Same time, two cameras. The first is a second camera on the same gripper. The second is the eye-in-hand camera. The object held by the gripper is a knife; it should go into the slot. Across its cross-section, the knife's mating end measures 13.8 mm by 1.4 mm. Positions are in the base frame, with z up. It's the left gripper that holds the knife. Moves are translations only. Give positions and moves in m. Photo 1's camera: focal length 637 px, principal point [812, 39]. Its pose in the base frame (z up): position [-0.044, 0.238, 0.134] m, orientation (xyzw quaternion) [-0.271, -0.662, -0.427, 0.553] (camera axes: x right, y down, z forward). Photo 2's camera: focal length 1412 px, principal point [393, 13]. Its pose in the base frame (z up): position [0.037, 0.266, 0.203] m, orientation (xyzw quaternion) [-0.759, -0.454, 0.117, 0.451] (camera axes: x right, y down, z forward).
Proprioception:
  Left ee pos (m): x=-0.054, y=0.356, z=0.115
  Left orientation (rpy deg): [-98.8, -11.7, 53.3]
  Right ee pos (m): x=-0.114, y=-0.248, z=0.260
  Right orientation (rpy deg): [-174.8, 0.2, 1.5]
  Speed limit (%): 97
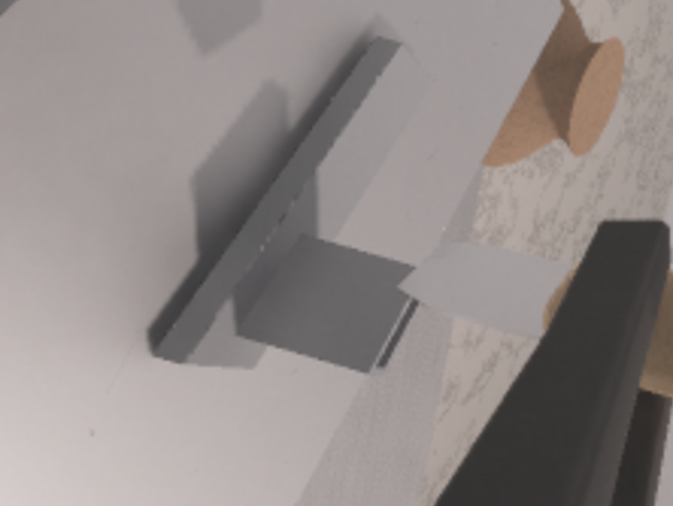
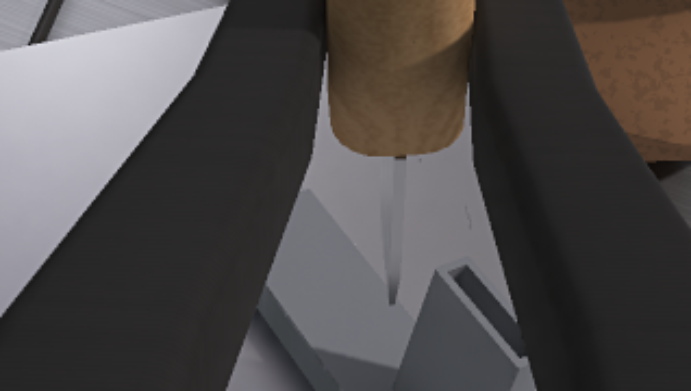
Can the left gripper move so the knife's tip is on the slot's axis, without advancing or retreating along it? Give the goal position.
x=-0.045, y=0.368, z=0.115

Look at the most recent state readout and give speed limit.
97%
